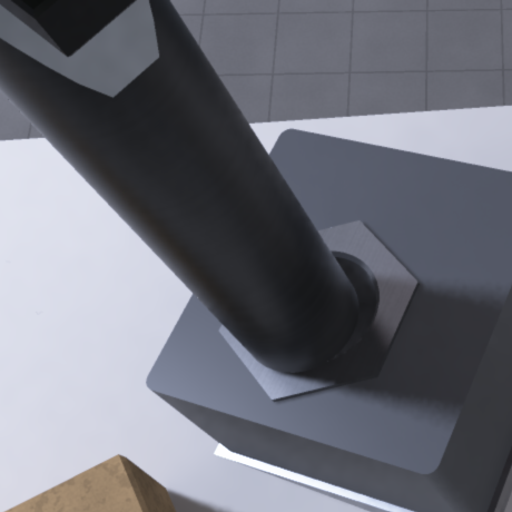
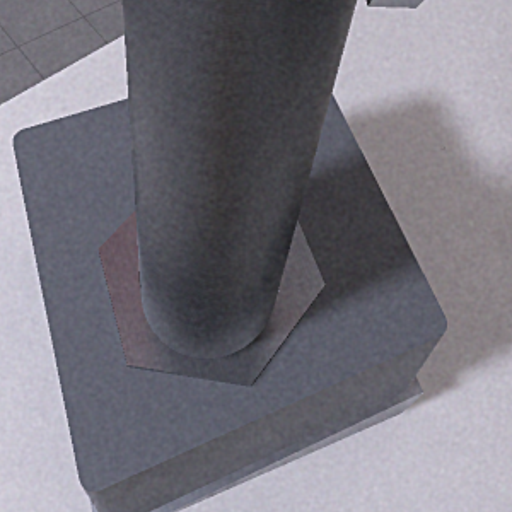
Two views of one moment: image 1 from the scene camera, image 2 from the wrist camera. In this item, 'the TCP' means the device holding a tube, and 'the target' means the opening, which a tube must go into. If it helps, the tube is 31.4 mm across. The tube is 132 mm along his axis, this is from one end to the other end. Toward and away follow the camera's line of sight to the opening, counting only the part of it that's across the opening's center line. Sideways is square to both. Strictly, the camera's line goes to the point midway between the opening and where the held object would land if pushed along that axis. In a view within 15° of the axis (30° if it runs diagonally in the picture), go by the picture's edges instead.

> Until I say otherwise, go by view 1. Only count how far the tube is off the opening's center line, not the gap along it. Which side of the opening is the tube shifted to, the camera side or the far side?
The camera side, 1 mm.
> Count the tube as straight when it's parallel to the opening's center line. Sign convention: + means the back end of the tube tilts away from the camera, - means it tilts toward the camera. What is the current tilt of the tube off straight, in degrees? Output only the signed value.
-2
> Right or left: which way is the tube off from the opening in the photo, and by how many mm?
Left, 5 mm
